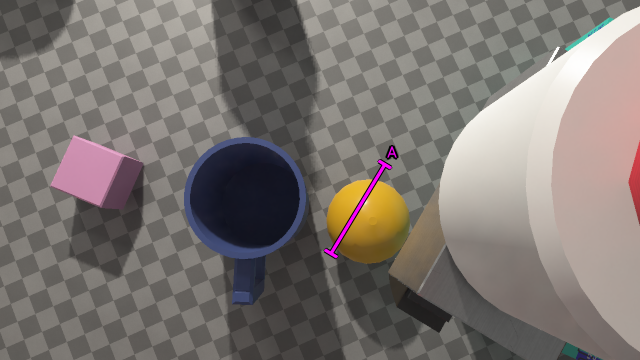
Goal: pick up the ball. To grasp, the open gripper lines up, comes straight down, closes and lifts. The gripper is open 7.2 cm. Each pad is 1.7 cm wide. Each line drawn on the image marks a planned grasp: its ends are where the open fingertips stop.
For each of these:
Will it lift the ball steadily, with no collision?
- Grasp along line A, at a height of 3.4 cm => Yes.
